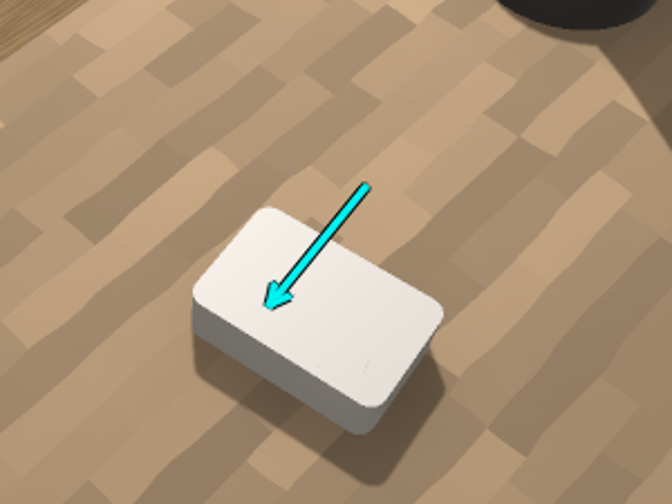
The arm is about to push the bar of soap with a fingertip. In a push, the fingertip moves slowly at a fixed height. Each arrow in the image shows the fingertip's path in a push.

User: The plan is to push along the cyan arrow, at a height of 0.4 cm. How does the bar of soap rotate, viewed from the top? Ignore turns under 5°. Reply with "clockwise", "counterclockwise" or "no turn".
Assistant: counterclockwise
